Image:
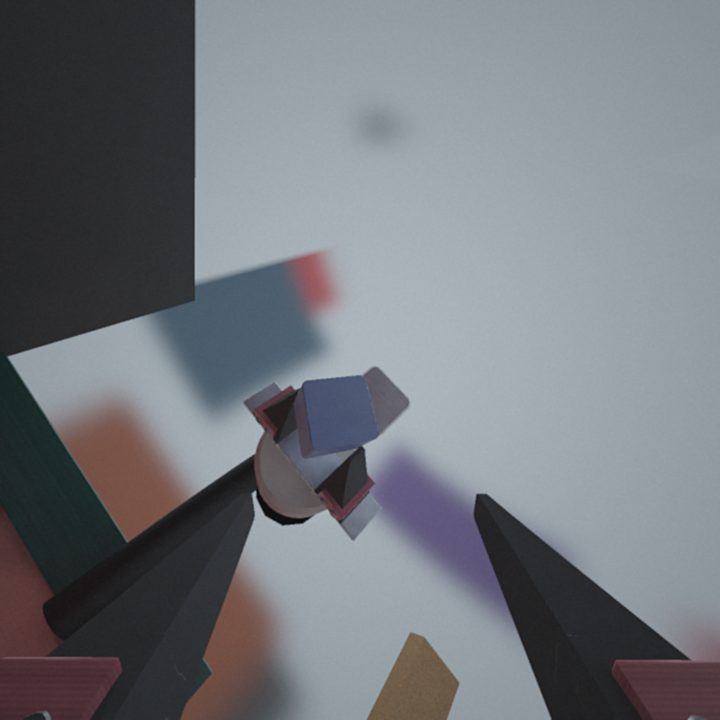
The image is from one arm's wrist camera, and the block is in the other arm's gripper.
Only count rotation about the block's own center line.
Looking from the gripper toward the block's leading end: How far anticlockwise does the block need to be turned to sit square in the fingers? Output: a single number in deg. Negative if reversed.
-29
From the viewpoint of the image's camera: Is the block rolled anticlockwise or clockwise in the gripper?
Clockwise
